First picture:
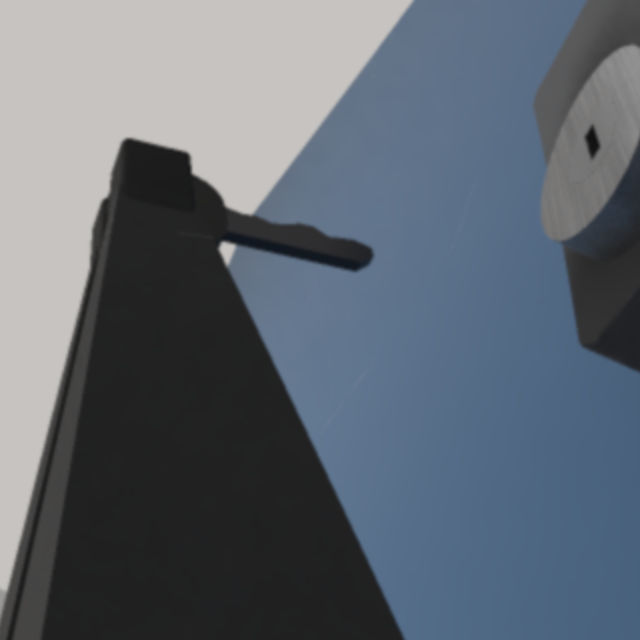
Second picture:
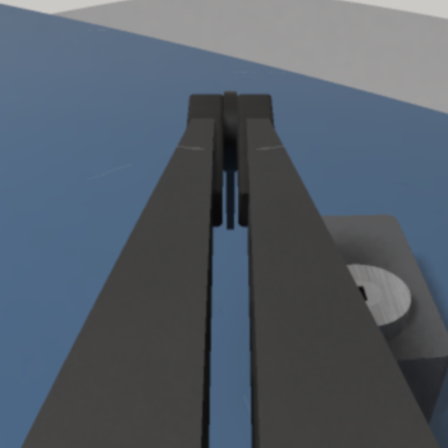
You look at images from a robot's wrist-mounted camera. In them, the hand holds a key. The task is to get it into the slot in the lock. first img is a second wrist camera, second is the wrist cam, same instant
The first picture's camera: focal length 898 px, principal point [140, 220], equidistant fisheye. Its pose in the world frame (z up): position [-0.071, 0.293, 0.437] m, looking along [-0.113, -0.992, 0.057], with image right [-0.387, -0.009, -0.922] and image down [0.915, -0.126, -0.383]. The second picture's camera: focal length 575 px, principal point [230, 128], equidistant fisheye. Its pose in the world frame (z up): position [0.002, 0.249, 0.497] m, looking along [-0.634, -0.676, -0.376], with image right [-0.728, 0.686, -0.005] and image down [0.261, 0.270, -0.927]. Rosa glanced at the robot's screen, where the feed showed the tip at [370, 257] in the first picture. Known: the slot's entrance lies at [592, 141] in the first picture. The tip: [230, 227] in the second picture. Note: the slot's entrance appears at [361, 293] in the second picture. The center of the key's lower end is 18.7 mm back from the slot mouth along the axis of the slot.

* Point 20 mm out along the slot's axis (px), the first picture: [472, 84]
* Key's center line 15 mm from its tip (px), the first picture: [289, 238]
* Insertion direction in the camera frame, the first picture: [0.92, 0.38, -0.06]
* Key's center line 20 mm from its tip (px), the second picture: [230, 178]
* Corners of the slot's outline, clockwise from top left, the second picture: [355, 286], [363, 286], [367, 300], [359, 301]
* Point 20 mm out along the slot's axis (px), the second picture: [369, 238]
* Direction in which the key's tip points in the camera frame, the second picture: [0.00, 0.78, 0.62]
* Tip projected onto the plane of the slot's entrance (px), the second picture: [230, 277]
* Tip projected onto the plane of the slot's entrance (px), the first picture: [465, 297]
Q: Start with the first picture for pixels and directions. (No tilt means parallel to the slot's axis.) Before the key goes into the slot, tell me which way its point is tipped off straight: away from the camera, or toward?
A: Away
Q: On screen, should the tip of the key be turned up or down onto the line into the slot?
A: down
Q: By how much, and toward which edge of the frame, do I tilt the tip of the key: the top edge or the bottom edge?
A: 7° toward the bottom edge
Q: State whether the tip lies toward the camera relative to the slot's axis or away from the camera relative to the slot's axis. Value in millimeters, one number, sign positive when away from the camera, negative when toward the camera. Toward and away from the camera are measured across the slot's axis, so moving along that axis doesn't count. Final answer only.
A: +26.7
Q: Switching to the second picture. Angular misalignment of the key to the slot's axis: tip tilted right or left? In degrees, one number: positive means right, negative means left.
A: -3
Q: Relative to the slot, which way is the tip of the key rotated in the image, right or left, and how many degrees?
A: Left, 3 degrees
